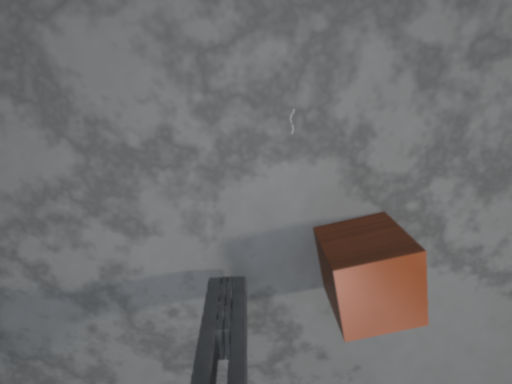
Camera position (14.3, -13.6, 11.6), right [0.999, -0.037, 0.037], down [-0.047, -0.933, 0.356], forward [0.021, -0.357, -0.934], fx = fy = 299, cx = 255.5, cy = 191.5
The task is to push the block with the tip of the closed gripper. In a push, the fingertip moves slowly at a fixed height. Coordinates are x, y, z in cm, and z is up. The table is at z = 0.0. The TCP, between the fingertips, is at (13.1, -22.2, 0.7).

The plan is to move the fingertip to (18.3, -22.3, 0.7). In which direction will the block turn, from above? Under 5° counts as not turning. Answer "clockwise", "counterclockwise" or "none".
counterclockwise

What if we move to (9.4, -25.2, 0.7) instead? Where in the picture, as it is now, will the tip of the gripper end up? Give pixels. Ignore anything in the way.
(153, 344)

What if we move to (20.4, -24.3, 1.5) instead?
(393, 330)

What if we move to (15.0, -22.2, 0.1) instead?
(270, 277)

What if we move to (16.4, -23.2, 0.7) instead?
(301, 303)
